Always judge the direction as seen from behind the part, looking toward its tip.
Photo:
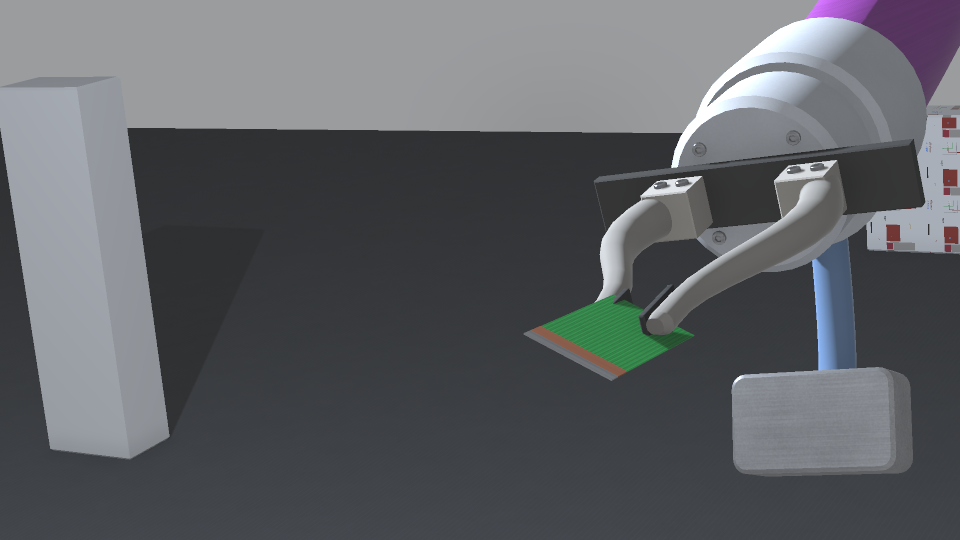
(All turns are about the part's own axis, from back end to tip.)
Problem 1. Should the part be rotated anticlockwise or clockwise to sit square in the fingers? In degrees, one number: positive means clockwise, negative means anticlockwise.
31
